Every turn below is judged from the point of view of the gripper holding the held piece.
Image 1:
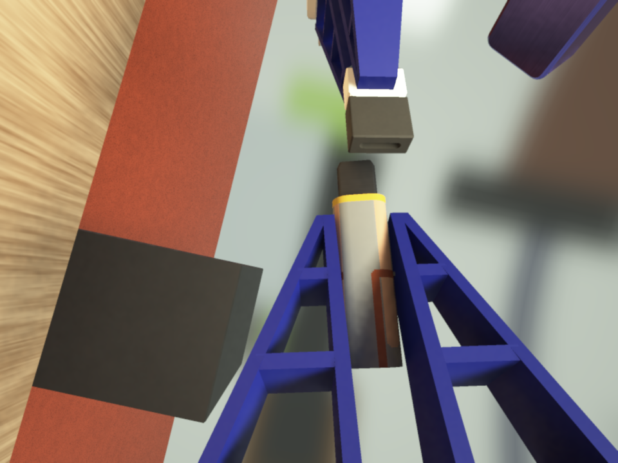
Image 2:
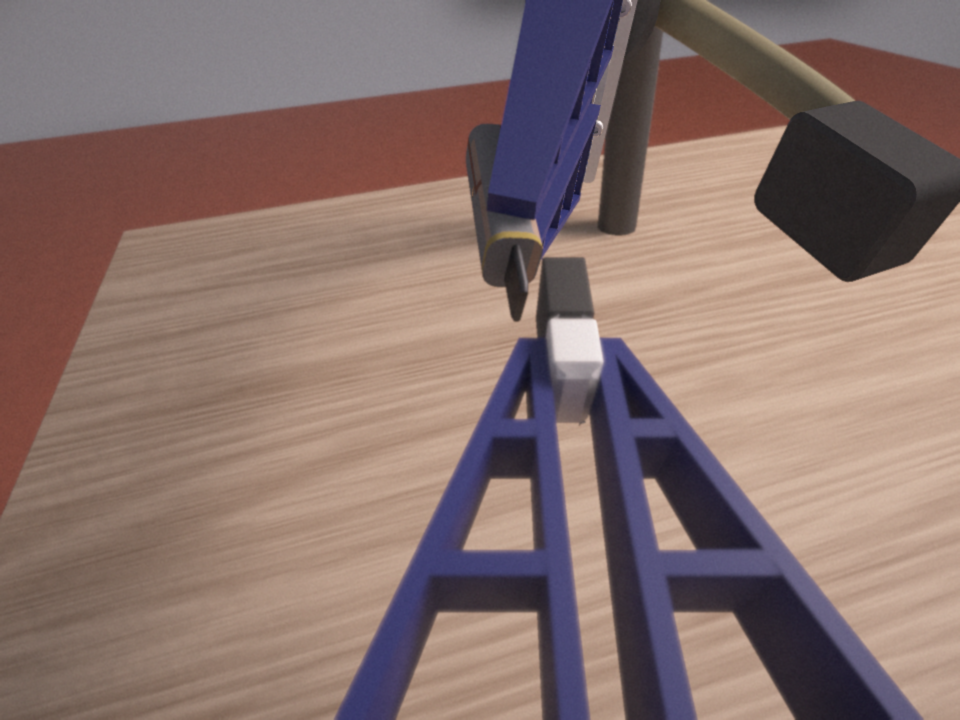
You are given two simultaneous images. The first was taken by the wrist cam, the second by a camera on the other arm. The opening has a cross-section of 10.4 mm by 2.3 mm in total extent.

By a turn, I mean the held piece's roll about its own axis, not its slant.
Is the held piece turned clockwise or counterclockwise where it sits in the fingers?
counterclockwise
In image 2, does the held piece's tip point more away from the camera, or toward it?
toward
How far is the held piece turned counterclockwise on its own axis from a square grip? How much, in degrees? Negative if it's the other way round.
6
